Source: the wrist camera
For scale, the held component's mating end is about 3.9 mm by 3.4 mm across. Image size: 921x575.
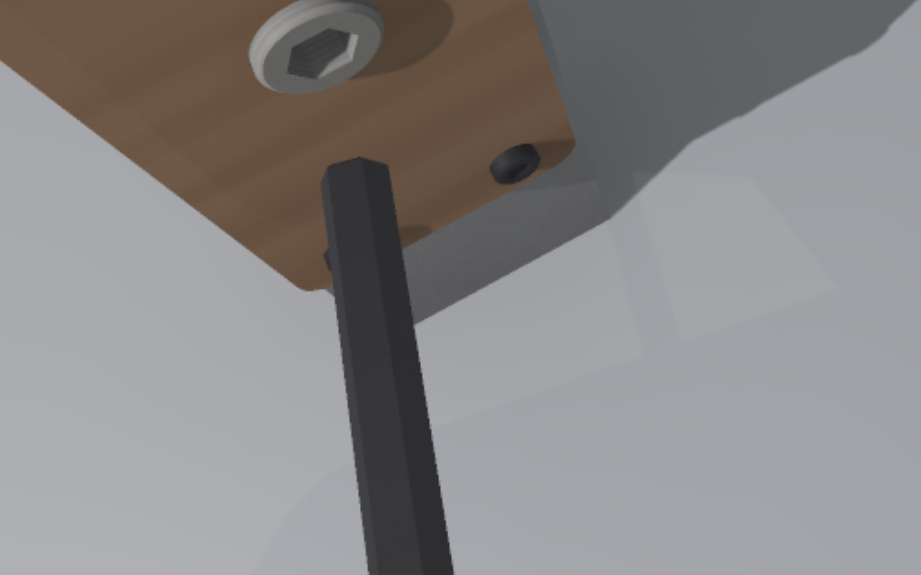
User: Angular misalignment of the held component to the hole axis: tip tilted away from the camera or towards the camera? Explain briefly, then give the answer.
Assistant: If it were straight, the held component would be seen about 62° from end-on
It's seen about 65° from end-on
Its rear end leans 65 - 62 = 3° away from the camera, so its tip points towards the camera
=> towards

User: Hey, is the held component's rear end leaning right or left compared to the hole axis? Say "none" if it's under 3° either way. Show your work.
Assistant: Tip at [353, 170]
10 mm back along its center line: [379, 351]
If it were straight, that would be at [425, 332]
The difference has a component of 49.5 px left
At about 20.36 px/mm, that's 49.5 / 20.36 = 2.4 mm
Its rear end leans asin(2.4 / 10) = 14° that way, so its tip points right
=> left

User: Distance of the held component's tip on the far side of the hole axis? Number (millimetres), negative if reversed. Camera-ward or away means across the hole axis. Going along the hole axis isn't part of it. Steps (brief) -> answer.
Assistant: Tip at [353, 170], hole at [322, 54]
Gap along the axis ≈ 7.8 mm
Pushed straight in, it lands at [306, 63]
Its miss has a component of 2.0 px away from the camera
Scale that way ≈ 9.63 px/mm
Offset = 2.0 / 9.63 = 0.2 mm
=> 0.2

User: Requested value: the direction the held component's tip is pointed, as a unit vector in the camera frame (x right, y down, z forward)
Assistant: [-0.19, -0.83, 0.52]

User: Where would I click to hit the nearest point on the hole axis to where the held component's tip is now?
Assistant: [370, 160]
